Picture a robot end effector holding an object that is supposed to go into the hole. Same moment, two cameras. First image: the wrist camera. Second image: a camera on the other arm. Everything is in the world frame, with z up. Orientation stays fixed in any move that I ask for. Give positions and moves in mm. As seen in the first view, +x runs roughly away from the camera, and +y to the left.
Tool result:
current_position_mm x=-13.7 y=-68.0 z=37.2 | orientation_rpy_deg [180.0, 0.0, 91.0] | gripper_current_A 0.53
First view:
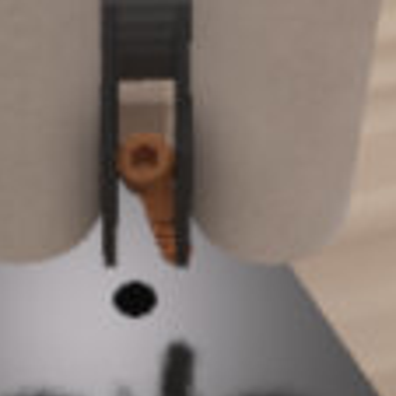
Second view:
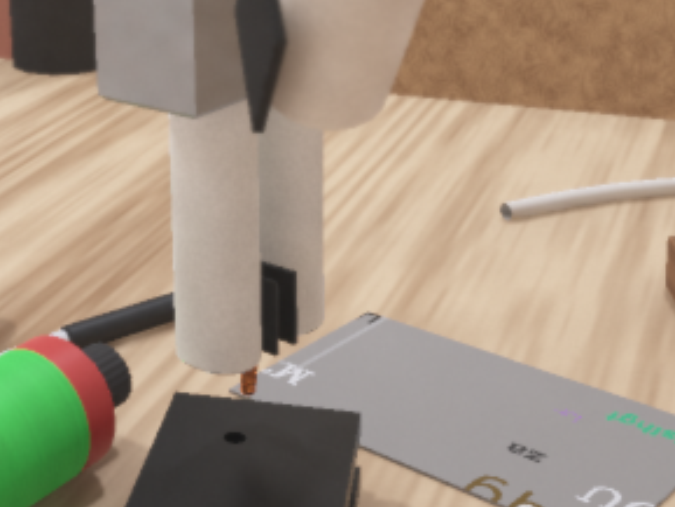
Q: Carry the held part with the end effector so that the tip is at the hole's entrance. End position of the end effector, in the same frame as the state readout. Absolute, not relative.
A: x=-13.4 y=-64.2 z=29.0

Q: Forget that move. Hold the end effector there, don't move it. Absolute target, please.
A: x=-13.7 y=-68.0 z=37.2
